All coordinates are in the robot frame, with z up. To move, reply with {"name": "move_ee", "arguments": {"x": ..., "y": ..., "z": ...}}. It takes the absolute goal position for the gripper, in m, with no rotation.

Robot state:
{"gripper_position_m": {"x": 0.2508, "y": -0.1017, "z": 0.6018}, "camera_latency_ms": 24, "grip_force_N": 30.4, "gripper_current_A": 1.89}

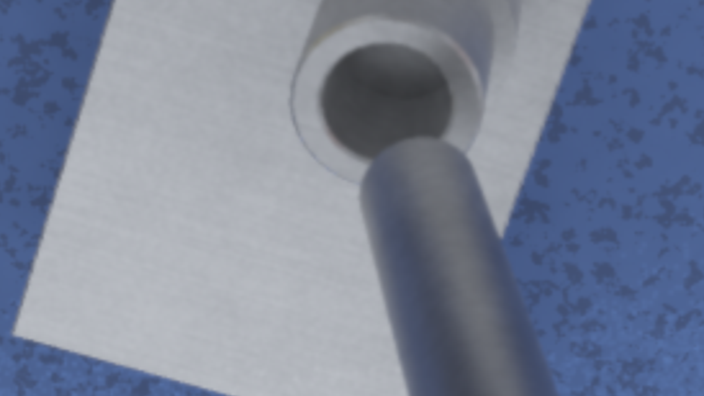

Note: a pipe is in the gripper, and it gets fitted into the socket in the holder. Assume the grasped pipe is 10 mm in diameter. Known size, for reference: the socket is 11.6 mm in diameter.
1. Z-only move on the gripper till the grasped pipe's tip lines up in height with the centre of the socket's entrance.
{"name": "move_ee", "arguments": {"x": 0.2508, "y": -0.1017, "z": 0.5911}}
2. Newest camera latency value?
24 ms
